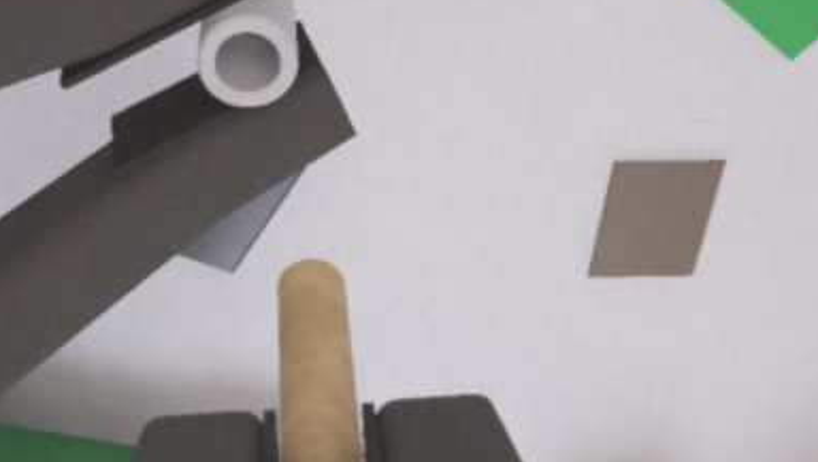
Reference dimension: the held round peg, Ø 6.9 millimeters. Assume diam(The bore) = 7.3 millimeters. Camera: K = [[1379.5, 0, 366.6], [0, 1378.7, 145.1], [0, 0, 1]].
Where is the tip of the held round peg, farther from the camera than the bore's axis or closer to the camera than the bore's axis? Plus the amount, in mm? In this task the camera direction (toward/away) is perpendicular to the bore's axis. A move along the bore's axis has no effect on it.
farther, 15 mm
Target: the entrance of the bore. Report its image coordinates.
(247, 63)
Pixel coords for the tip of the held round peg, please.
(311, 284)
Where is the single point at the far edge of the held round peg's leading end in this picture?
(311, 307)
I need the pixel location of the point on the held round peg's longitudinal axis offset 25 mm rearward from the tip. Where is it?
(321, 443)
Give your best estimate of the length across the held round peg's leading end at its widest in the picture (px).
55 px
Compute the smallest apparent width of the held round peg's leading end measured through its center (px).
46 px
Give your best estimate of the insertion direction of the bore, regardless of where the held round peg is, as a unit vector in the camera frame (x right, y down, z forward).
[-0.07, -0.46, 0.88]
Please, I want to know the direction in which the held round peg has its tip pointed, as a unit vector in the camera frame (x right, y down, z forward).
[-0.07, -0.46, 0.89]
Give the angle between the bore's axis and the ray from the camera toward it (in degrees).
24.1 deg
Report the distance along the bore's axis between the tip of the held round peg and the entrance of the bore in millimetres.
22 mm
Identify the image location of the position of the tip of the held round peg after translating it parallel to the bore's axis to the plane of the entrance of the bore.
(304, 178)
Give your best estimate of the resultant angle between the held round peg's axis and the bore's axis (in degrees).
0.4 deg
